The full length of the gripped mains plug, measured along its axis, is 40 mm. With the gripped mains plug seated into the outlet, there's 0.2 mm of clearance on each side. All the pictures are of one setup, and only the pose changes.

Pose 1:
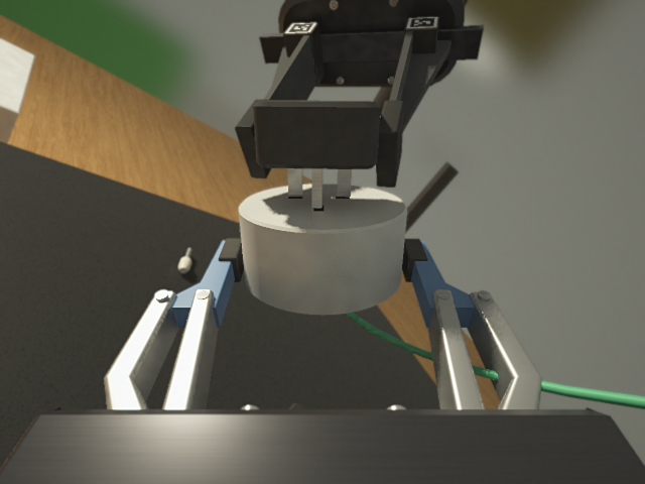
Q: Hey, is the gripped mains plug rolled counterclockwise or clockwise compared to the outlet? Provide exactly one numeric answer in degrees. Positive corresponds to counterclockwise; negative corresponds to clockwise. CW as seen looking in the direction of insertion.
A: -3
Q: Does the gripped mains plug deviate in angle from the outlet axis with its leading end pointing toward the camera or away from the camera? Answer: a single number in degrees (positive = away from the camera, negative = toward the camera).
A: 0
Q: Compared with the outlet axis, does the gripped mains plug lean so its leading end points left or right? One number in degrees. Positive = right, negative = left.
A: 0
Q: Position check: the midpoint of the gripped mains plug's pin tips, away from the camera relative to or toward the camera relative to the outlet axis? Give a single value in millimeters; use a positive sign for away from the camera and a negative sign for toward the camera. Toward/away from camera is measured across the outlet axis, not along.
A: -2.1
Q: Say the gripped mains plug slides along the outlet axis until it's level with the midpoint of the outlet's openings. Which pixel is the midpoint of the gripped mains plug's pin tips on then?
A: (318, 204)
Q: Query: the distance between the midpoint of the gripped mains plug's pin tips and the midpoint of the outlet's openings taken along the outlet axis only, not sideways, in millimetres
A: 1.5 mm

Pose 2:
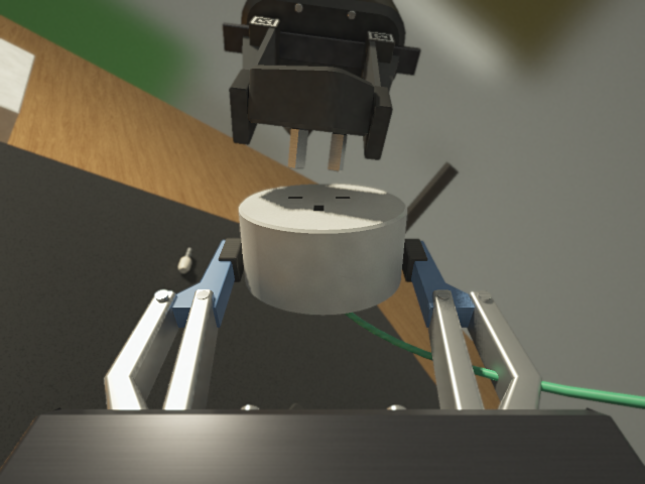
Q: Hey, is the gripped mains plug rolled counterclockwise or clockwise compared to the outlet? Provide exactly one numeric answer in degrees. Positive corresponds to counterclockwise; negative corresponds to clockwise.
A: -30
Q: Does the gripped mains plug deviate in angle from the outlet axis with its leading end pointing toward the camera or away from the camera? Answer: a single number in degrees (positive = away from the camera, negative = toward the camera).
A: -5
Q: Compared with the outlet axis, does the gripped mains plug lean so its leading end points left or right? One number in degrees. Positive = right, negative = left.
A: -7
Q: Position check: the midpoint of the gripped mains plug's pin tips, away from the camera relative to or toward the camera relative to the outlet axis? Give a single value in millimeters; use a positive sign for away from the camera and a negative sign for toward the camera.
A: 17.0
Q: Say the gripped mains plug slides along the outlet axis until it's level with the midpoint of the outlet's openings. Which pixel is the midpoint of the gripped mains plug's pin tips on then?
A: (305, 193)
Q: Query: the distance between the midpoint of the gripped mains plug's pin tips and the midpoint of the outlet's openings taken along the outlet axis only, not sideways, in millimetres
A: 12.3 mm
